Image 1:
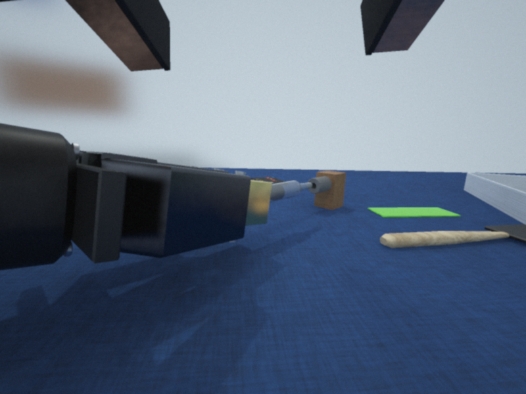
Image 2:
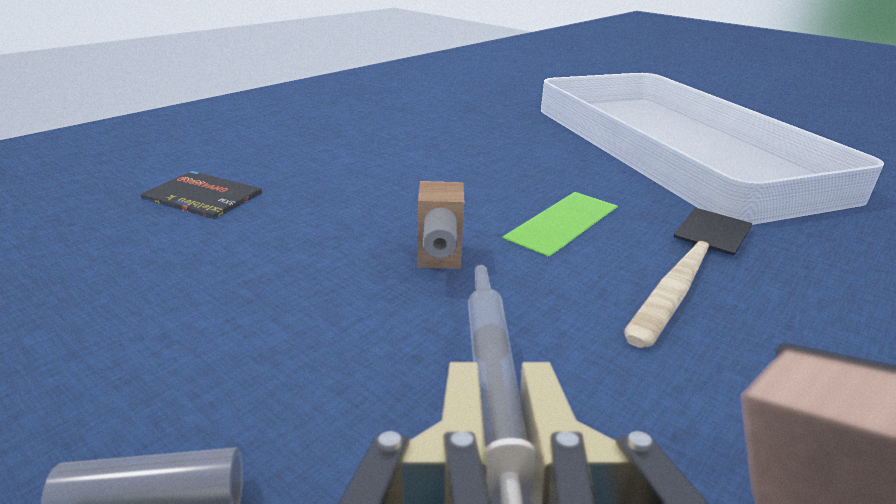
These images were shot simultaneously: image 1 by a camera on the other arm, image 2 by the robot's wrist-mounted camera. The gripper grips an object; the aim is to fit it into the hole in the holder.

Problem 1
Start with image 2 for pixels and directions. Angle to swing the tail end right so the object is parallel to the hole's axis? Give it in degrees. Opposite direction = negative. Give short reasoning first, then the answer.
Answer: Tip at (480, 270)
50 mm back along its center line: (492, 360)
If it were straight, that would be at (488, 360)
The difference has a component of 4.0 px right
At about 3.41 px/mm, that's 4.0 / 3.41 = 1.2 mm
Its tail end leans asin(1.2 / 50) = 1° that way, so its tip points left
Final answer: -1

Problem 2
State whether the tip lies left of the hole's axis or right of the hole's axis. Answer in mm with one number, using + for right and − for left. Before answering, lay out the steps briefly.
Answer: Tip at (480, 270), hole at (440, 244)
Gap along the axis ≈ 29.3 mm
Pushed straight in, it lands at (477, 232)
Its miss has a component of 37.6 px right
Scale that way ≈ 2.43 px/mm
Offset = 37.6 / 2.43 = 15.5 mm
Final answer: +15.5

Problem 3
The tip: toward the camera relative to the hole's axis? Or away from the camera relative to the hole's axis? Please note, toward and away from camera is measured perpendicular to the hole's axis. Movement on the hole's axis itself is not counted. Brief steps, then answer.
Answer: Image 2: tip at (480, 270), hole at (440, 244)
Image 1: tip at (309, 185), hole at (313, 186)
Let g be the gap along the axis, d the offset away from image 2's camera, and s the offset to the right in image 2
s ≈ 15.5 mm
In image 2 it looks 9.2 mm out along the axis: 0.49 g + 0.87 d - 0.06 s = 9.2
In image 1 it looks -1.1 mm across the axis (down is positive): 0.97 d + 0.24 s = -1.1
Solving: g = 29.5 mm, d = -5.0 mm
Final answer: toward

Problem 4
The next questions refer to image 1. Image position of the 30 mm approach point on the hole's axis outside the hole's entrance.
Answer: (293, 190)

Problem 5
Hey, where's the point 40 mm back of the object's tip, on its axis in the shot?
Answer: (277, 191)

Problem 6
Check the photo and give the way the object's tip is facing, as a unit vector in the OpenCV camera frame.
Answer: [0.67, -0.14, 0.73]

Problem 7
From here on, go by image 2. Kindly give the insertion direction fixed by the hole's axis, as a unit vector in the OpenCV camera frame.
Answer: [0.00, -0.50, 0.86]

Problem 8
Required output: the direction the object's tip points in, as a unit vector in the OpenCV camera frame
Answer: [-0.02, -0.50, 0.86]

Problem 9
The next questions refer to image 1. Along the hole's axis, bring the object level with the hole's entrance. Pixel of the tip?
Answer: (329, 181)
